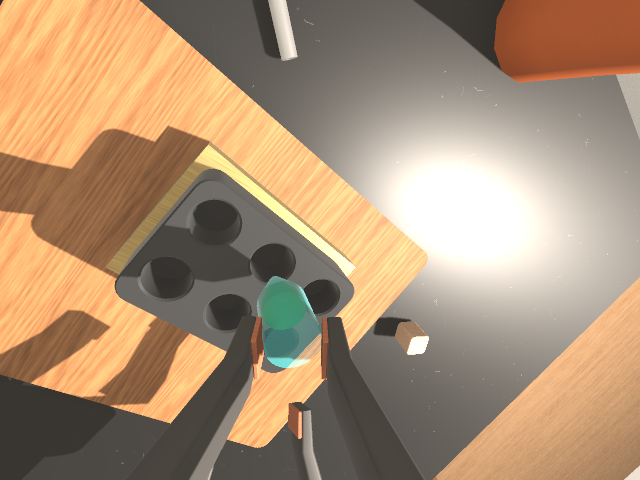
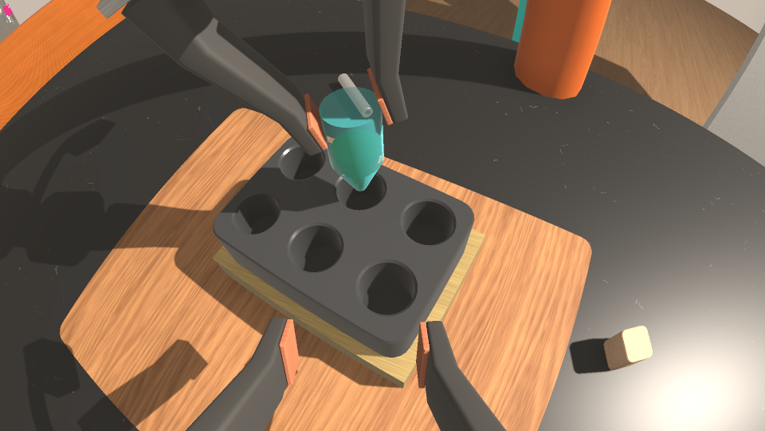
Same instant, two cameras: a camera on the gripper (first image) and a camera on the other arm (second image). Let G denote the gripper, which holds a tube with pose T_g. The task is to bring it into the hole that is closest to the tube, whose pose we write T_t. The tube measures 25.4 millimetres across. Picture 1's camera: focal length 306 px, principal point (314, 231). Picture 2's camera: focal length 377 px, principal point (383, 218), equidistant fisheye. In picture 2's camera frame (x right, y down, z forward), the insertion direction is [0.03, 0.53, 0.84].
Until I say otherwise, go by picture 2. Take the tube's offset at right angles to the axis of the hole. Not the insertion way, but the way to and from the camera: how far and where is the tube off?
6 mm too close to the camera
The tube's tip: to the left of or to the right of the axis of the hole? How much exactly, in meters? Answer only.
0.000 m
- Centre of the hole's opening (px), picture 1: (272, 264)
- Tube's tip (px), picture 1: (274, 280)
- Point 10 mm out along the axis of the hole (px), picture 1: (274, 272)
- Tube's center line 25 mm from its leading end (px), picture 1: (282, 305)
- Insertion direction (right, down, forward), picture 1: [-0.27, -0.35, 0.90]
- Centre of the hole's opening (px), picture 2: (360, 188)
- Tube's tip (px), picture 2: (360, 186)
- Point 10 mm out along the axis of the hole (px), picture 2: (358, 177)
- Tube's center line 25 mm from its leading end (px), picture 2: (356, 153)
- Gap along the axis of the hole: 0.010 m
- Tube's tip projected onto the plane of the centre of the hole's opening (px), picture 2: (361, 197)
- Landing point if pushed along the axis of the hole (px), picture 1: (272, 273)
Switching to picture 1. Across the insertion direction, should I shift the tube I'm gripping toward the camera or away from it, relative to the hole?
I should shift it toward the camera.
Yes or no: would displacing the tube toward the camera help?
Yes
